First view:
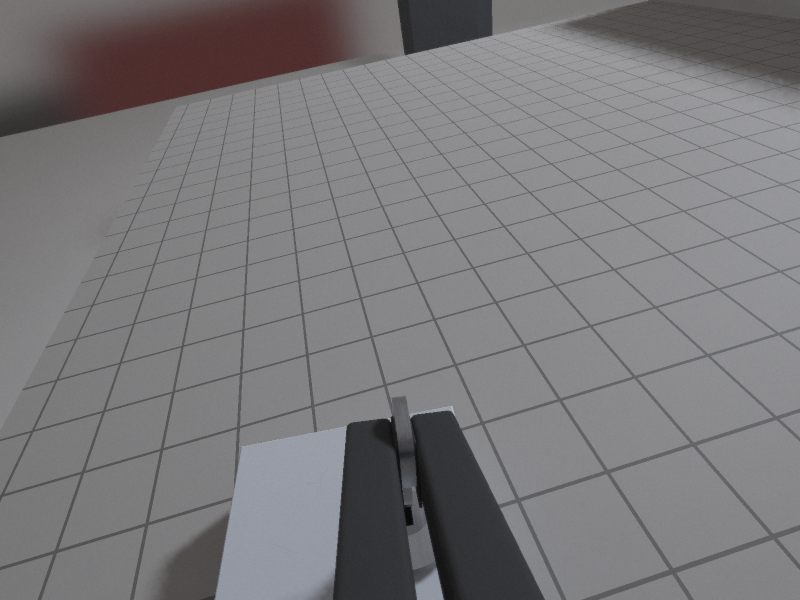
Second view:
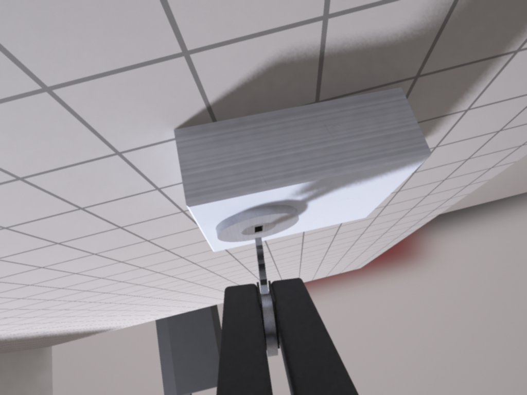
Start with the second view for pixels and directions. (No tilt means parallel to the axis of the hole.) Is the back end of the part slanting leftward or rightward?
It slants leftward.
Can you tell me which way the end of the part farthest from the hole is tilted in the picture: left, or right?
Left
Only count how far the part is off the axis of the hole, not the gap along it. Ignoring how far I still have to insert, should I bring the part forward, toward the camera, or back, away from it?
I should bring it forward.
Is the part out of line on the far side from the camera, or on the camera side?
On the far side from the camera, 1 mm.
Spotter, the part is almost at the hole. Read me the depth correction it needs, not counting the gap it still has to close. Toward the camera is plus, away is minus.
+1 mm
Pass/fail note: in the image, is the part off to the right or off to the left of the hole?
Off to the left
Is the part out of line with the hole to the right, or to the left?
left
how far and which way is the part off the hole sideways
1 mm left
